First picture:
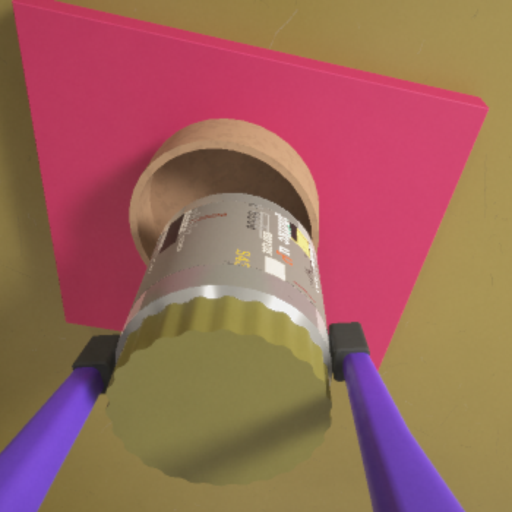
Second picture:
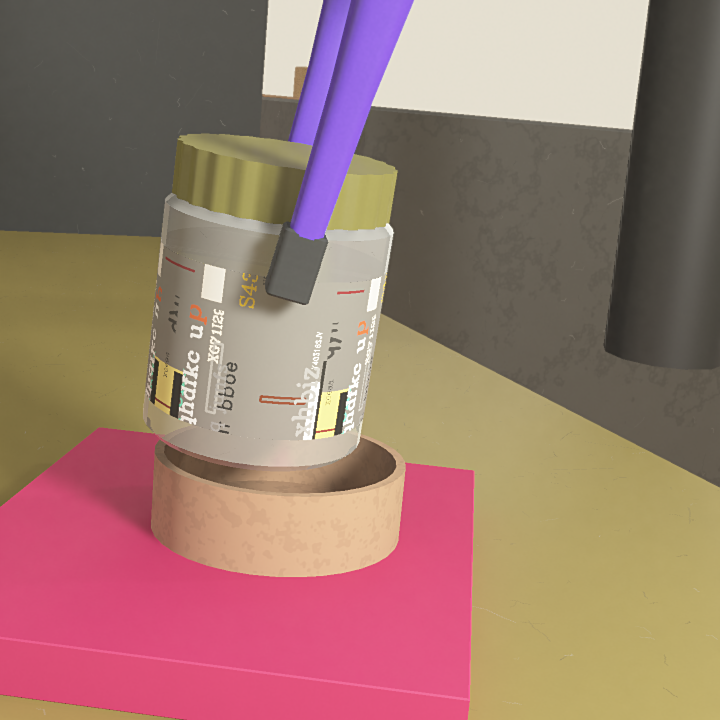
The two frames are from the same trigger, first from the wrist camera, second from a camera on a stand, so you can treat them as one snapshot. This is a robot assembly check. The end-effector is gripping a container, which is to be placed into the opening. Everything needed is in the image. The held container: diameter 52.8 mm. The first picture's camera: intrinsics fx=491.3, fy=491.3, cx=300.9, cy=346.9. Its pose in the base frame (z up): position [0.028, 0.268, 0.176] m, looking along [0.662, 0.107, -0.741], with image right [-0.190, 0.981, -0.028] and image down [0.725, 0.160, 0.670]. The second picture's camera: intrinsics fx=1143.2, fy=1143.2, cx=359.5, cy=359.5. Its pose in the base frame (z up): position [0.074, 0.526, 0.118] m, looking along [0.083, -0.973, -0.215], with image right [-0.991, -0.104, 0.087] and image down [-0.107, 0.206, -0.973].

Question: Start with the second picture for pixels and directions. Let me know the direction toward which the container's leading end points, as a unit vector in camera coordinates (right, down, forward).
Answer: [-0.15, 0.95, 0.28]
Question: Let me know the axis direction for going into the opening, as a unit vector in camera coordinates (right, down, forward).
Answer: [-0.09, 0.97, 0.22]
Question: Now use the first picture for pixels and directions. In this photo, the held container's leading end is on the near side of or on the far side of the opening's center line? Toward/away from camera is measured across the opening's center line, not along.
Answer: far side
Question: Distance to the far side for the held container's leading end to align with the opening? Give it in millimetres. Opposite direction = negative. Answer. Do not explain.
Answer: -6.2
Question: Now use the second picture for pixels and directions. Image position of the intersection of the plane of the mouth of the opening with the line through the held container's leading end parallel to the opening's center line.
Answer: (249, 457)
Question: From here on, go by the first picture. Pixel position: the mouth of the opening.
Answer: (225, 236)
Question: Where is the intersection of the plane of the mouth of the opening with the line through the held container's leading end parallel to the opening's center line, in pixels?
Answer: (240, 257)
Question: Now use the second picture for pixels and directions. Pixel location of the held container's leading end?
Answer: (251, 431)
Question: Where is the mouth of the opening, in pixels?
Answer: (281, 453)
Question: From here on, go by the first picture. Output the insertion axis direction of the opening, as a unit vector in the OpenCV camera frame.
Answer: [0.03, -0.67, 0.74]
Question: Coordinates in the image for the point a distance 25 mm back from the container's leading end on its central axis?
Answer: (233, 310)
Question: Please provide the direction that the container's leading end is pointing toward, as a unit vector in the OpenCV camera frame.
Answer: [-0.05, -0.63, 0.78]
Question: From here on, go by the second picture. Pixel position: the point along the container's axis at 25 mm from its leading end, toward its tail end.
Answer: (264, 333)
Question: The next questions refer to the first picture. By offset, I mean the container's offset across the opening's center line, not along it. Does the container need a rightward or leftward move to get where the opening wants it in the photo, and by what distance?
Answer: Leftward, 6.6 mm
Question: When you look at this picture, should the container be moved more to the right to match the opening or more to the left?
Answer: left
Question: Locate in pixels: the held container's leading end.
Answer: (237, 267)
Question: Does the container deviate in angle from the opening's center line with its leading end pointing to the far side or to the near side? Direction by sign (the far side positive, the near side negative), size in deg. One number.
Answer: 5
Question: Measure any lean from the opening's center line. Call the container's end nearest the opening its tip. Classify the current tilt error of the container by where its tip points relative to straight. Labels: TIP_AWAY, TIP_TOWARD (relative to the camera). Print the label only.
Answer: TIP_AWAY
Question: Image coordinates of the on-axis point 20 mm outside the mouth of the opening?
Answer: (215, 269)
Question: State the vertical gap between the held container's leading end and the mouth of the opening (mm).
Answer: 6.7
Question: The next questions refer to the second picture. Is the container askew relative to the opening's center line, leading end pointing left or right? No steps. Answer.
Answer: left
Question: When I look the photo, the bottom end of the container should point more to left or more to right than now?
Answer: right
